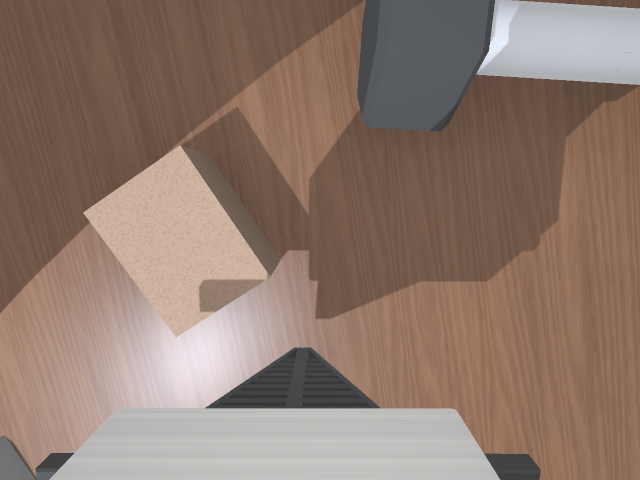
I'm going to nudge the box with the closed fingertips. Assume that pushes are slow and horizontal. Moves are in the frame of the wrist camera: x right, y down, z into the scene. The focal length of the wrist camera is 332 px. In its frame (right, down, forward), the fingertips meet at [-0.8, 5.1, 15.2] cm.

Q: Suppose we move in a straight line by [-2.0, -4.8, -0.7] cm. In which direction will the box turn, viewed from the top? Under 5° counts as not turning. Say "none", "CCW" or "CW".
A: CCW
